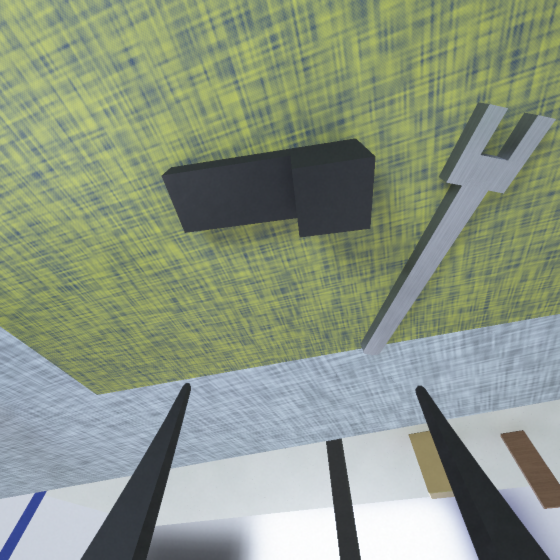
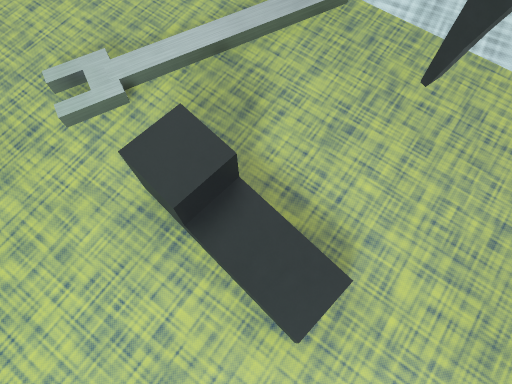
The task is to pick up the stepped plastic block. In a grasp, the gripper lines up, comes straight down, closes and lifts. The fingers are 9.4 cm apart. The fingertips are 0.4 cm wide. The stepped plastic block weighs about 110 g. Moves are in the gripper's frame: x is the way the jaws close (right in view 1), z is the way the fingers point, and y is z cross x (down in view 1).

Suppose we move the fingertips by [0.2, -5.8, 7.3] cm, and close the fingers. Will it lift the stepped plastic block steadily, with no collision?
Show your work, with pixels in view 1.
Open fingertips: [211, 184] and [401, 186]
Their height above the table: 4.7 cm
Way in: clear.
Between the pads: nothing. They close 0.4 cm short of it.
Answer: No
